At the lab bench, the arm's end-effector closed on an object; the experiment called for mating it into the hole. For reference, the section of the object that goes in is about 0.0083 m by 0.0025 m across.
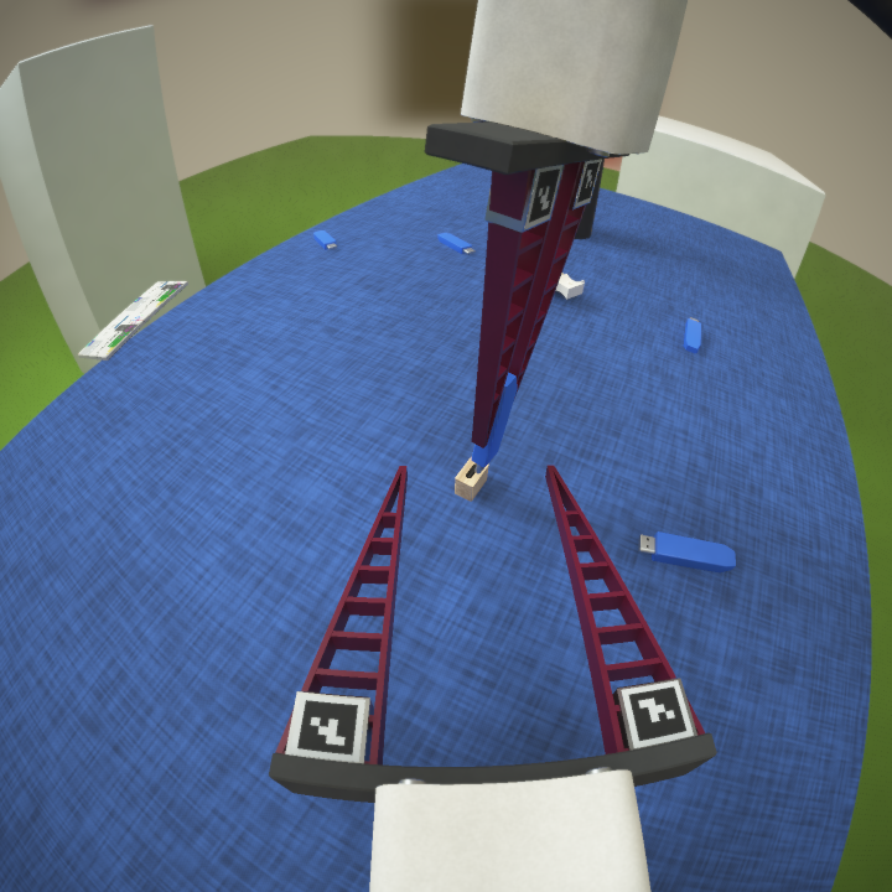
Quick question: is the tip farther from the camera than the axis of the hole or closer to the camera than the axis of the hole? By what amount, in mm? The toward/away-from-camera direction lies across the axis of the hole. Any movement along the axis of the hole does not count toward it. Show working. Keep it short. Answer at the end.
Tip at (481, 467), hole at (472, 471)
Gap along the axis ≈ 5.6 mm
Pushed straight in, it lands at (480, 475)
Its miss has a component of 3.9 px closer to the camera
Scale that way ≈ 1.84 px/mm
Offset = 3.9 / 1.84 = 2.1 mm
So: 2.1 mm closer

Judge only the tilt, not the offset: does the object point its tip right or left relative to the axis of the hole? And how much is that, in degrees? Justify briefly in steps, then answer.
Tip at (481, 467)
30 mm back along its center line: (496, 415)
If it were straight, that would be at (487, 415)
The difference has a component of 8.3 px right
At about 2.75 px/mm, that's 8.3 / 2.75 = 3.0 mm
Its back end leans asin(3.0 / 30) = 6° that way, so its tip points left
So: 6 degrees left

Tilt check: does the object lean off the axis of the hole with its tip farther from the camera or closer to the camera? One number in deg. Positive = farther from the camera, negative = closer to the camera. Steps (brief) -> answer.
If it were straight, the object would be seen about 40° from end-on
It's seen about 41° from end-on
Its back end leans 41 - 40 = 1° farther from the camera, so its tip points closer to the camera
So: -1

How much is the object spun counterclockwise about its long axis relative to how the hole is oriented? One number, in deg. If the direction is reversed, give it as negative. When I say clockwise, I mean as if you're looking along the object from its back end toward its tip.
-2

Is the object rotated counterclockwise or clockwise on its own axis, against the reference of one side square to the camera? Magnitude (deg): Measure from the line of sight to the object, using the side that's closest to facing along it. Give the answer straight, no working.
19 degrees clockwise
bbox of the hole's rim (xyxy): [465, 464, 479, 478]
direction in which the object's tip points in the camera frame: [-0.12, 0.68, 0.73]
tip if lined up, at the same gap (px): (473, 462)
